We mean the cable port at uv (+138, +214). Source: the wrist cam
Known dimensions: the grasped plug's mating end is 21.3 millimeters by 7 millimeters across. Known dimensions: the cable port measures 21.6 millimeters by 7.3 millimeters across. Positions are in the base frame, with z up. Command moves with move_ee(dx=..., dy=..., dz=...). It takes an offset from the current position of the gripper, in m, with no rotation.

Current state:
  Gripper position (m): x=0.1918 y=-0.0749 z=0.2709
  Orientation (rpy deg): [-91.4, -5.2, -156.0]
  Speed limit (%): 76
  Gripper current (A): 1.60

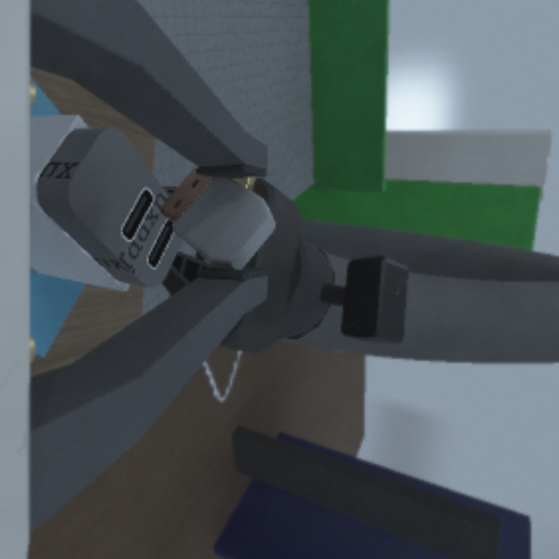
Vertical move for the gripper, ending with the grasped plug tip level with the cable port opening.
move_ee(dx=0.0000, dy=0.0000, dz=-0.0203)

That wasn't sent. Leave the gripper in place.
move_ee(dx=0.0000, dy=0.0000, dz=0.0000)
